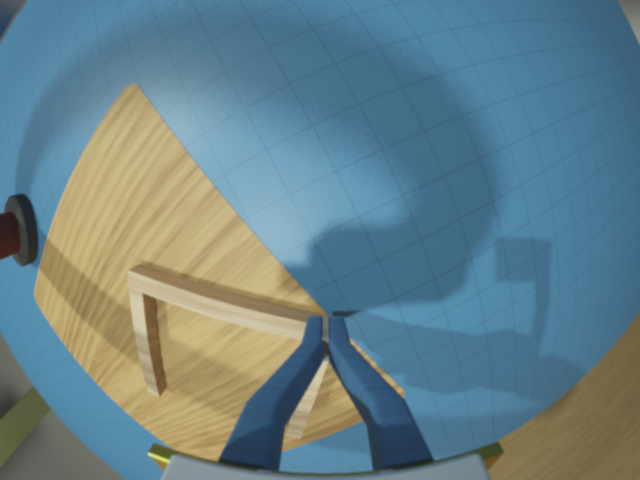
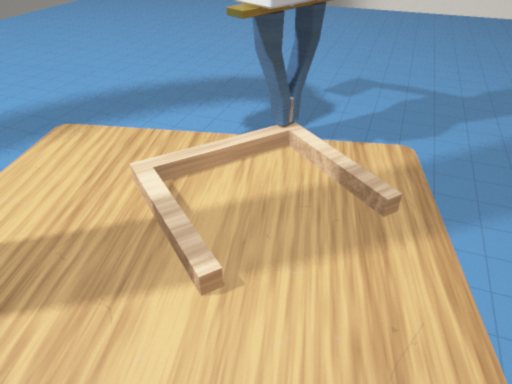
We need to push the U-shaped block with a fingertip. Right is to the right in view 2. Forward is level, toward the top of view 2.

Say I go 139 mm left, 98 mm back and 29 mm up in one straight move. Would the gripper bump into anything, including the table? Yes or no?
No
